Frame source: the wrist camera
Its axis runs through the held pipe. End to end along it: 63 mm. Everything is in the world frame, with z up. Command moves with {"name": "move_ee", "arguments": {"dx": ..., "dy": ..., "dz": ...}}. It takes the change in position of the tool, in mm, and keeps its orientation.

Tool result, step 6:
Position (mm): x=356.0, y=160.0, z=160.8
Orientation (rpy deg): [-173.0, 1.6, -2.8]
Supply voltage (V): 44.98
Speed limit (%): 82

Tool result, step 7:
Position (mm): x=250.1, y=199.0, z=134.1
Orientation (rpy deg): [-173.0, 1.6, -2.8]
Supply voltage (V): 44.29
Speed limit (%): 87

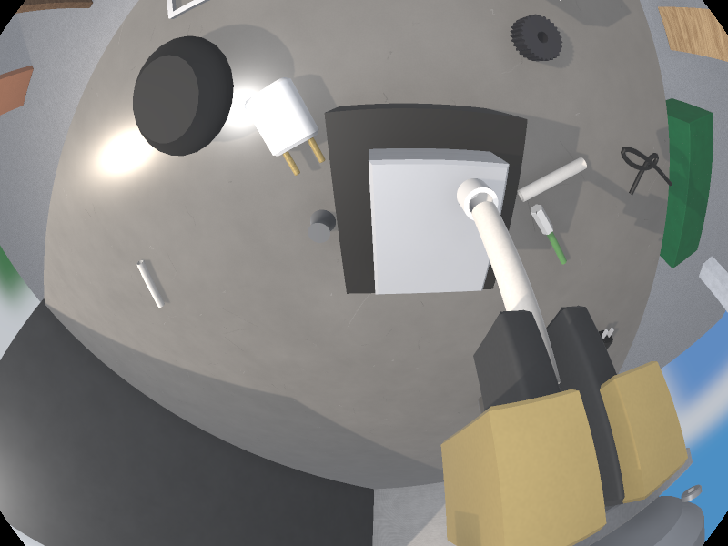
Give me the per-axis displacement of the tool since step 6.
x=-105.9, y=39.0, z=-26.7

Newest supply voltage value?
44.29 V

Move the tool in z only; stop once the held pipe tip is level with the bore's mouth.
{"name": "move_ee", "arguments": {"dx": 0.0, "dy": 0.0, "dz": -3.4}}

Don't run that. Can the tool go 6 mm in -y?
{"name": "move_ee", "arguments": {"dx": 0.0, "dy": -6.0, "dz": 0.0}}
